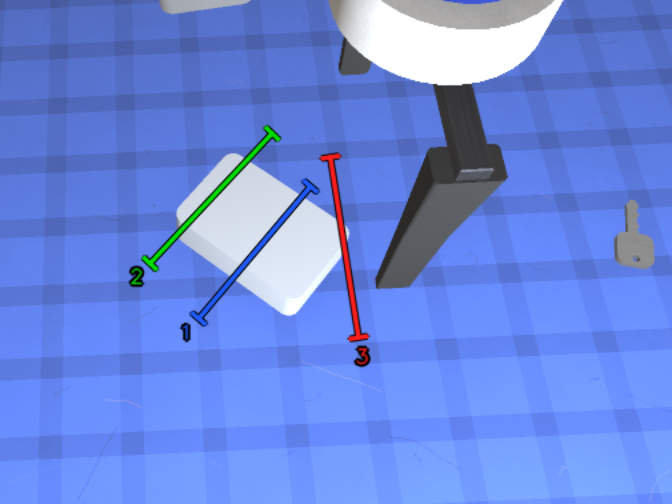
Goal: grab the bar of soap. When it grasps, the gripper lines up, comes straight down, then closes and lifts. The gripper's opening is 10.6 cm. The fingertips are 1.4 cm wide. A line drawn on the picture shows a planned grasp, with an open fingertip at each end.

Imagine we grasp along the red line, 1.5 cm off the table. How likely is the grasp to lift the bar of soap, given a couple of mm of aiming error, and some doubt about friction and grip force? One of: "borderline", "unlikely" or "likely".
unlikely
